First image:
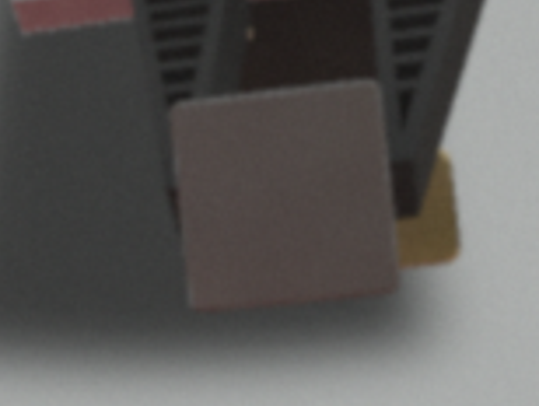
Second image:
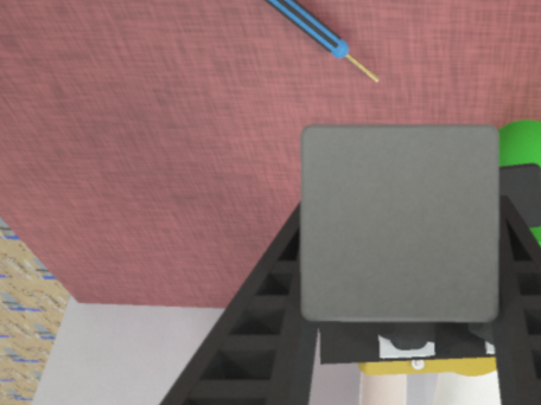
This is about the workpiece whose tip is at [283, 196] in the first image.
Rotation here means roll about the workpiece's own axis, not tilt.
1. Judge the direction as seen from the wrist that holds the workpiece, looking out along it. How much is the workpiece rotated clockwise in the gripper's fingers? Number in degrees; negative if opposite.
0

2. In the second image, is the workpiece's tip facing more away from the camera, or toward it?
away
